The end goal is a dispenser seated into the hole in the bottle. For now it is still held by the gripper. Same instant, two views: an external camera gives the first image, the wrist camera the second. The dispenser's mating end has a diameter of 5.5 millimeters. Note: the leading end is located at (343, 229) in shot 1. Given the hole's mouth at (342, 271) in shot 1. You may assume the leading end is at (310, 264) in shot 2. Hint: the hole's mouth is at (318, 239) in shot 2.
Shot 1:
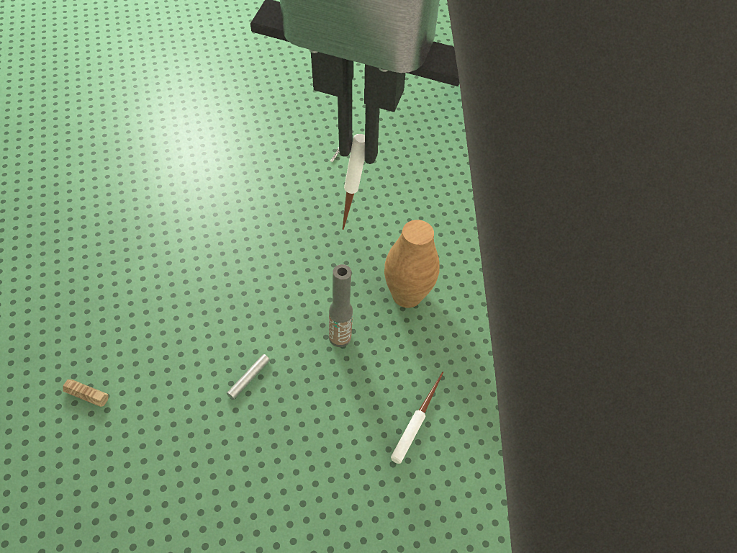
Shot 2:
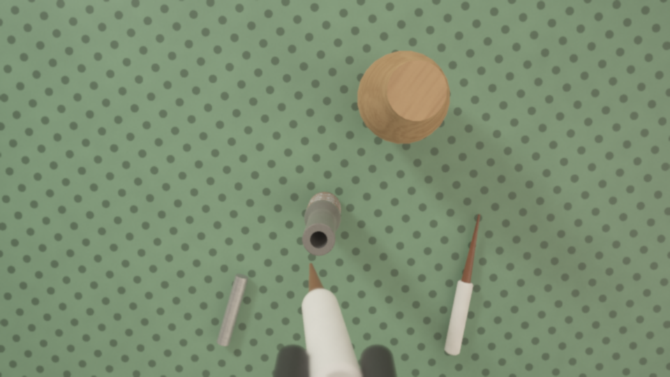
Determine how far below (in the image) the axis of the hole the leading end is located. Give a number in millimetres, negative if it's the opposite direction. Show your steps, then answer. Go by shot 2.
Leading end at (310, 264), hole at (318, 239)
Gap along the axis ≈ 46.7 mm
Pushed straight in, it lands at (316, 236)
Its miss has a component of 3.3 px up in the image
Scale that way ≈ 2.38 px/mm
Offset = 3.3 / 2.38 = 1.4 mm
So: -1.4

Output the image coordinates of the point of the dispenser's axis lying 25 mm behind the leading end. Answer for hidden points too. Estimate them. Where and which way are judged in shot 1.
(347, 205)

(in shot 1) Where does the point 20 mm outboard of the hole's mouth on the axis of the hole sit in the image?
(342, 255)

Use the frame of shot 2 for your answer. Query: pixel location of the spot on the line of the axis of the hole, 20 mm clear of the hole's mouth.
(316, 250)

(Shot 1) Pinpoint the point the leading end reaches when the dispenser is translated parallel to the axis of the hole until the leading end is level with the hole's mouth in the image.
(341, 269)
